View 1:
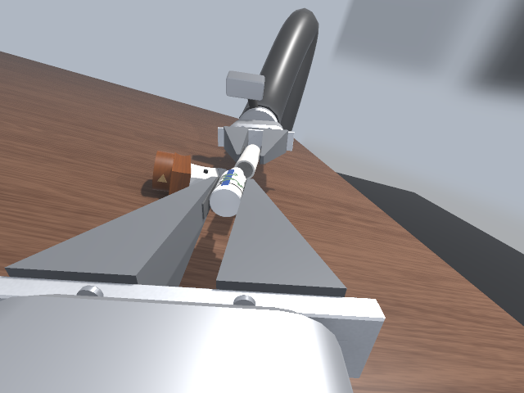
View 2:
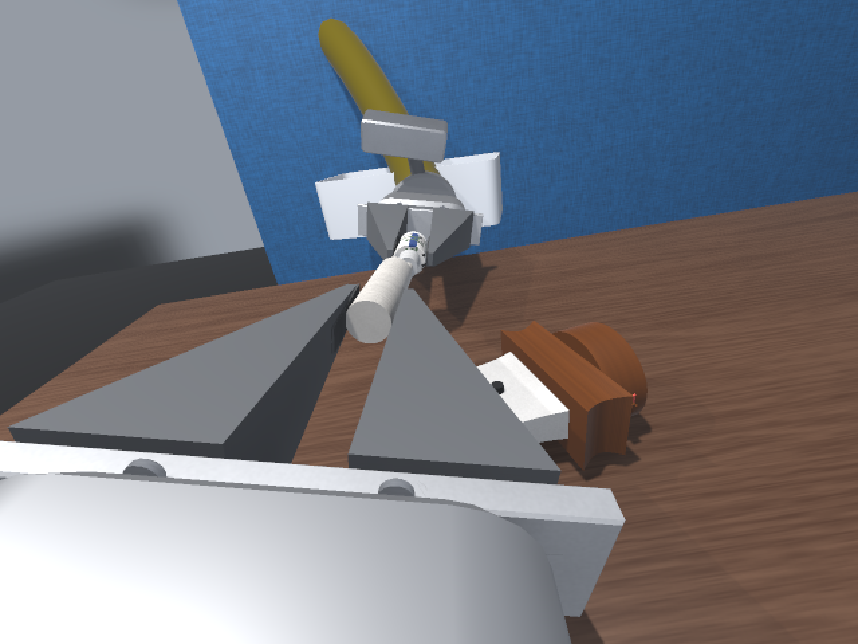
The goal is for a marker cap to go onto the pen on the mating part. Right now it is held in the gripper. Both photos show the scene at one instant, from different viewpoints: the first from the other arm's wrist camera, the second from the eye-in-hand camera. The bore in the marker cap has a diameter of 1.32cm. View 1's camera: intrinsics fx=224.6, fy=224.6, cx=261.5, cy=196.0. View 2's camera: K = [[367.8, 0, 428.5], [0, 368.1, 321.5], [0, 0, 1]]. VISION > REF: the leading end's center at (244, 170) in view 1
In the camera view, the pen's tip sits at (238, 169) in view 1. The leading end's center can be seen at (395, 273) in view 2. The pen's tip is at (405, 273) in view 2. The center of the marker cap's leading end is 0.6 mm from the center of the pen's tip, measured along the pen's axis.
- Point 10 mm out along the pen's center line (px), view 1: (239, 165)
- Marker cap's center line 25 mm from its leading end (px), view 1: (248, 161)
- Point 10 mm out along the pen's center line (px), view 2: (403, 280)
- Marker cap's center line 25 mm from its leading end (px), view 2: (385, 291)
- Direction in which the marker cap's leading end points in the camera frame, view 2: [0.08, -0.42, 0.90]
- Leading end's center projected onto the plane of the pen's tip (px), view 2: (395, 273)
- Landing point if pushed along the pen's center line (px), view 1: (244, 170)
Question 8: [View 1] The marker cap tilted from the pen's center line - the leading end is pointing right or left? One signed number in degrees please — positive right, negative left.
-3
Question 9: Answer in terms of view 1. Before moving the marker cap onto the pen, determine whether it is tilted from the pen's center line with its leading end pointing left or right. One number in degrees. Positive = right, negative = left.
-3
